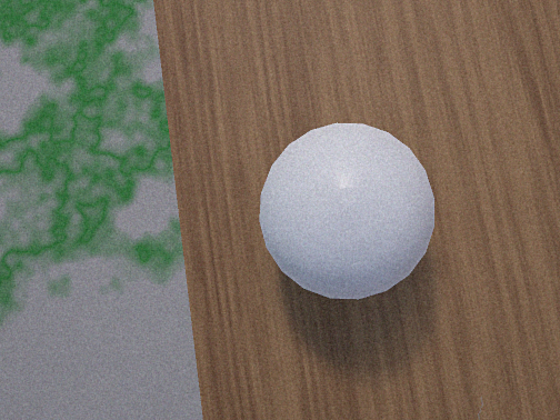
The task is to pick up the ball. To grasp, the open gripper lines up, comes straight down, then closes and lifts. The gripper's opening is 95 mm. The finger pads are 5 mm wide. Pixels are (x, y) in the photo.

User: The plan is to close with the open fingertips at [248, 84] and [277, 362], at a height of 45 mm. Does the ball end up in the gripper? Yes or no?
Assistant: No
